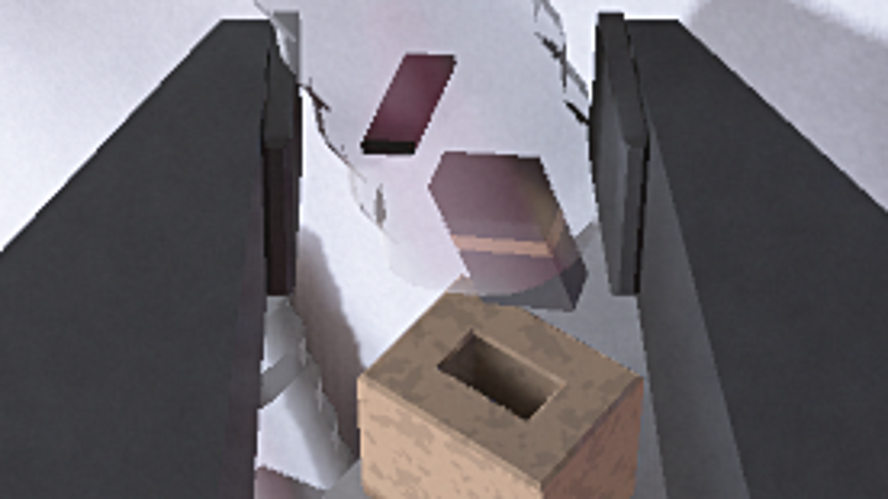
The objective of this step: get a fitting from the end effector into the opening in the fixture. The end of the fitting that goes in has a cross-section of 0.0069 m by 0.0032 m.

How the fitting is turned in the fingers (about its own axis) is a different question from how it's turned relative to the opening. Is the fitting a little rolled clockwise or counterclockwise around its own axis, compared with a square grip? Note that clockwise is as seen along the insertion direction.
clockwise
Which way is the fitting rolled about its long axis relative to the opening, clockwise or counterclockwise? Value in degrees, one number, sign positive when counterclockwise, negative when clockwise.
16
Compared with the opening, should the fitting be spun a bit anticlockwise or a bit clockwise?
clockwise
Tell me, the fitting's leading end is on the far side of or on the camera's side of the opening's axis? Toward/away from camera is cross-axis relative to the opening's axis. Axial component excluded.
camera's side
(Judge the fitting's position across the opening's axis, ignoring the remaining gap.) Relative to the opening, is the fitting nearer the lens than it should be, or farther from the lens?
Nearer
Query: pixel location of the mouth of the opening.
[500, 374]
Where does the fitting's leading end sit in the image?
[536, 290]
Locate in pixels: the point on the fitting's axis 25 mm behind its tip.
[420, 32]
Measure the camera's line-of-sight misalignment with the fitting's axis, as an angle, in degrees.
43°
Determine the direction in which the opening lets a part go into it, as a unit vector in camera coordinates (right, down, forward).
[0.03, 0.72, 0.69]
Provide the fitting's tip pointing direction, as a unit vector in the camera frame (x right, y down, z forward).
[0.33, 0.68, 0.65]
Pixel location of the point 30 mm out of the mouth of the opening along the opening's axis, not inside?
[505, 70]
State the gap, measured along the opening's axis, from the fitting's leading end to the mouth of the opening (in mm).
10.9 mm
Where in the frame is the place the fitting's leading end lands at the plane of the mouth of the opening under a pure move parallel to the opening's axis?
[533, 391]
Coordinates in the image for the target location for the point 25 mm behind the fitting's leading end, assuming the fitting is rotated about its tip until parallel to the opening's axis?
[545, 15]
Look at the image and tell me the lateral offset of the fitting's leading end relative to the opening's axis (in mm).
2.7 mm
